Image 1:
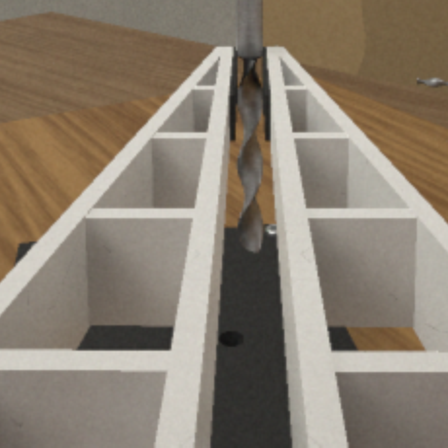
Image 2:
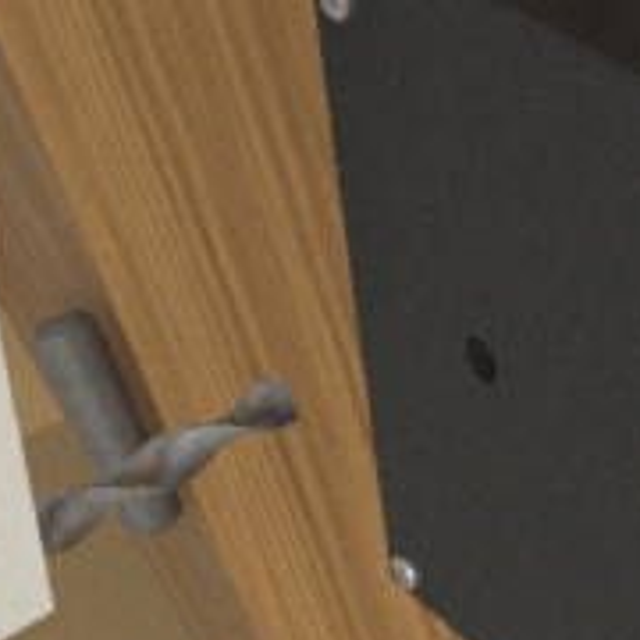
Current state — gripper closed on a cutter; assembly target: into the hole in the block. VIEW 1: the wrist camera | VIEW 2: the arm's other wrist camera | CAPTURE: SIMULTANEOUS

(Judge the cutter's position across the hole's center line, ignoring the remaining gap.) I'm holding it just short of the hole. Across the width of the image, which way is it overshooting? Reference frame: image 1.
To the right.
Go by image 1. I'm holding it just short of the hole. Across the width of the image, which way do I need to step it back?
To the left.
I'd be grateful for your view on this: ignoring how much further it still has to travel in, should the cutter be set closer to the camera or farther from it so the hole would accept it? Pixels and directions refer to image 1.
farther
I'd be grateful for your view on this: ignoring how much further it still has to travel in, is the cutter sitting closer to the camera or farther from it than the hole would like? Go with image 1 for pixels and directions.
closer
